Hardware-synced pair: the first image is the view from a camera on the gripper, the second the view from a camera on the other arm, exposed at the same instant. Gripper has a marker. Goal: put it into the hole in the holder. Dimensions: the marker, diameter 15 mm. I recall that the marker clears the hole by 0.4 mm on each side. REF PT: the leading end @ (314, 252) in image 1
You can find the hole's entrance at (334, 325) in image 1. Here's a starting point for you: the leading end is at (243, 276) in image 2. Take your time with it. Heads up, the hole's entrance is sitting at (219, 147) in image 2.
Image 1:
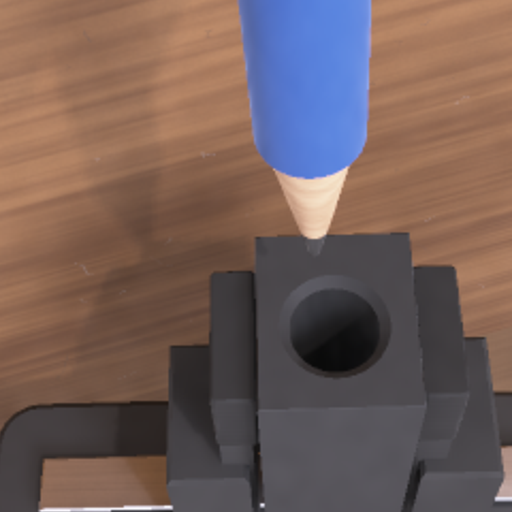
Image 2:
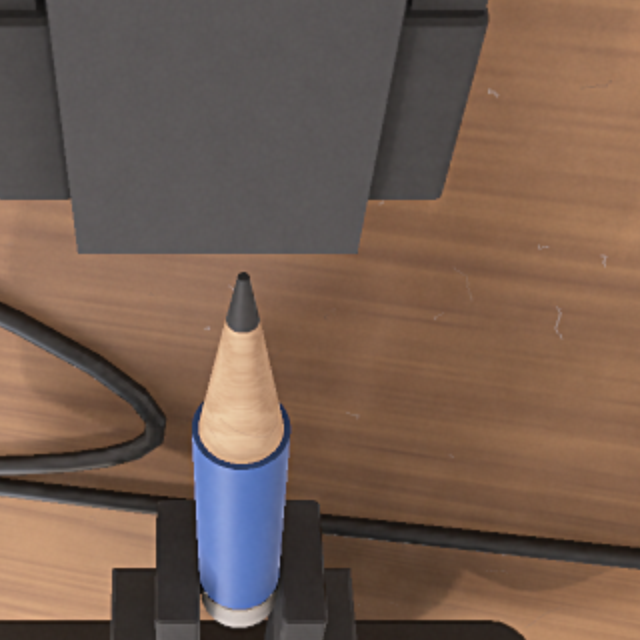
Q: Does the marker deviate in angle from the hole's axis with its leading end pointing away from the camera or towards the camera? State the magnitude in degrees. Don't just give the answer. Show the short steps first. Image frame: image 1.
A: Leading end at (314, 252)
50 mm back along its center line: (307, 63)
If it were straight, that would be at (319, 56)
The difference has a component of 7.3 px towards the camera
At about 6.6 px/mm, that's 7.3 / 6.6 = 1.1 mm
Its tail end leans asin(1.1 / 50) = 1° that way, so its leading end points away from the camera
Answer: 1° away
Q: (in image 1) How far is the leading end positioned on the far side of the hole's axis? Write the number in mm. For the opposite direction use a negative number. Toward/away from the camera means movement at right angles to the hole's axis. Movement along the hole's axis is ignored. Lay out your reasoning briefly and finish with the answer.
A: Image 1: leading end at (314, 252), hole at (334, 325)
Image 2: leading end at (243, 276), hole at (219, 147)
Let g be the gap along the axis, d the offset away from image 1's camera, and s the offset to the right in image 1
s ≈ -3.8 mm
In image 1 it looks 11.0 mm out along the axis: 0.42 g + 0.91 d + 0.02 s = 11.0
In image 2 it looks 15.8 mm out along the axis: 0.71 g - 0.7 d + 0.09 s = 15.8
Solving: g = 23.9 mm, d = 1.2 mm
Answer: 1.2
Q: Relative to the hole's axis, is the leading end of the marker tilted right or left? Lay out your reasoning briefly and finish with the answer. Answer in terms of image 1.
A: Leading end at (314, 252)
50 mm back along its center line: (307, 63)
If it were straight, that would be at (319, 56)
The difference has a component of 12.1 px left
At about 8.28 px/mm, that's 12.1 / 8.28 = 1.5 mm
Its tail end leans asin(1.5 / 50) = 2° that way, so its leading end points right
Answer: right
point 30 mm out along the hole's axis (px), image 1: (339, 241)
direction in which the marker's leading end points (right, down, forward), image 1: [0.05, 0.53, 0.84]
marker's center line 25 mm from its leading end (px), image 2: (241, 388)
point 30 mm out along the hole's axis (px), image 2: (213, 315)
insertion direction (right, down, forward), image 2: [0.00, -0.56, -0.83]
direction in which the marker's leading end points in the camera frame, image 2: [-0.03, -0.58, -0.82]
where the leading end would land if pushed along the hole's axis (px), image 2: (252, 137)
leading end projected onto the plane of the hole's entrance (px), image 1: (313, 318)
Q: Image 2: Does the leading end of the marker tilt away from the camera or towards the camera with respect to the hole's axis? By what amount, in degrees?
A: 1° away
